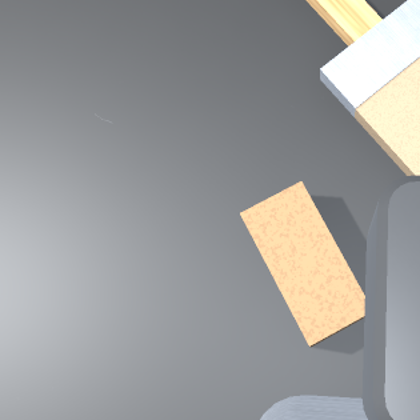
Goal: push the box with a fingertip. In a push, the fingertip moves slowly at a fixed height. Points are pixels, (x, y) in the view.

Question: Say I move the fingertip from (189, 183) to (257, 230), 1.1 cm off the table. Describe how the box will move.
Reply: It slides along with almost no turn.
